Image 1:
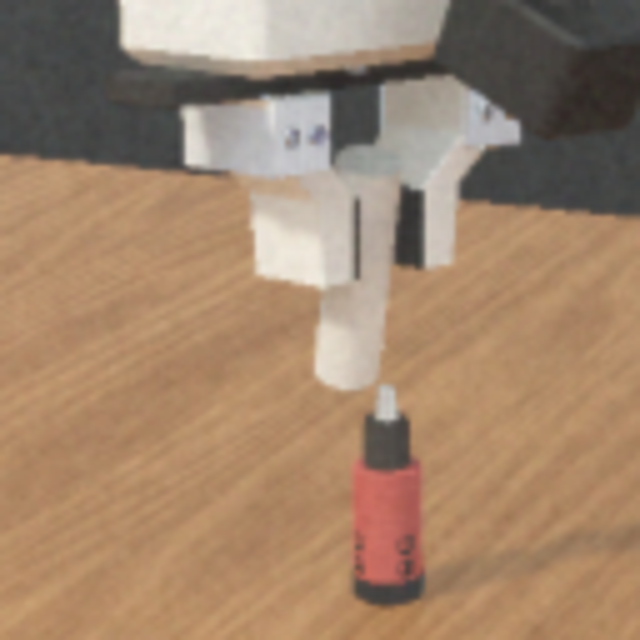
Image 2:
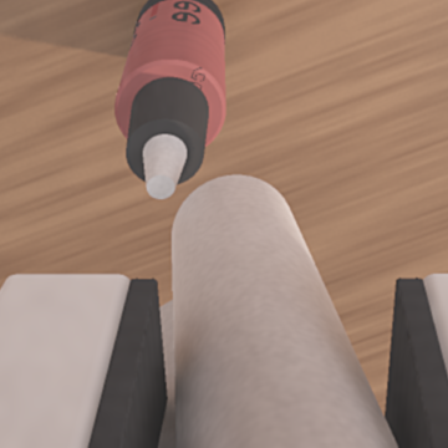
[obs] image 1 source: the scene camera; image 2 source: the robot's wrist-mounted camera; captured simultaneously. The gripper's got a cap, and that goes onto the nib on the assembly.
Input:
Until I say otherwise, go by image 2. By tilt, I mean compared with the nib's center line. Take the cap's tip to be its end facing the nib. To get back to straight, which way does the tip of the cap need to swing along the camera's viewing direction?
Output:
Toward the camera
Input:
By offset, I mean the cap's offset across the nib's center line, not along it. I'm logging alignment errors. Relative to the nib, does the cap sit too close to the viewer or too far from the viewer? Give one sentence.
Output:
It sits too far from the viewer.
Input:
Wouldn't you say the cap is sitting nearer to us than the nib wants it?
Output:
No
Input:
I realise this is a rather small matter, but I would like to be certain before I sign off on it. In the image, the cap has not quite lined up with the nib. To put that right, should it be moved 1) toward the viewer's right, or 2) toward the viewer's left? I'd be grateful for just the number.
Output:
2
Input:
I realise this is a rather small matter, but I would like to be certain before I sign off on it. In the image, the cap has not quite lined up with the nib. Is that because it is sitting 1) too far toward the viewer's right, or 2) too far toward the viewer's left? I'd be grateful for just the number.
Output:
1
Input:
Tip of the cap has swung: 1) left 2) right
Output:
1
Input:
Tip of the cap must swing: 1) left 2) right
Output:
2
